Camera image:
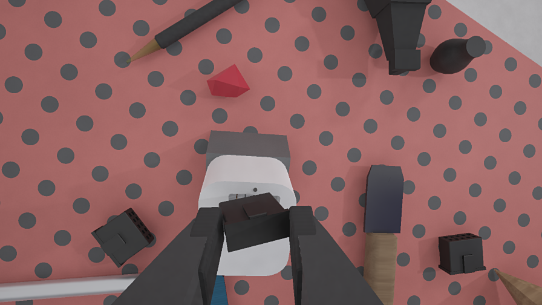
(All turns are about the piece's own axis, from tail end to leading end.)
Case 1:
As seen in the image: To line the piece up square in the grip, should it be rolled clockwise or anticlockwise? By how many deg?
4 deg clockwise
